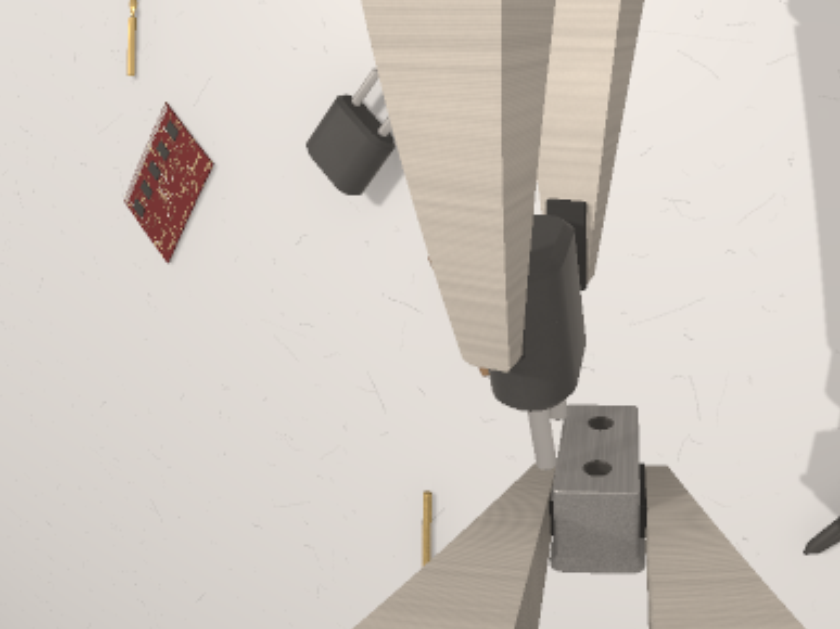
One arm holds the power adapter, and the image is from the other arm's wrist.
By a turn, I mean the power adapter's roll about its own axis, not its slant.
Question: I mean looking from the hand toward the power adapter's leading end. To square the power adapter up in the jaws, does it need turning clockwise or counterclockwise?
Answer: Clockwise

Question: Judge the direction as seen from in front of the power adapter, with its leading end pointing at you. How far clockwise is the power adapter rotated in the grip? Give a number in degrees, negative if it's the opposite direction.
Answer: +12

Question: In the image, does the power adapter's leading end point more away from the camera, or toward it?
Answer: Away

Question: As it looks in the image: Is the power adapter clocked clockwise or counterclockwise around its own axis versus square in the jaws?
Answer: Counterclockwise
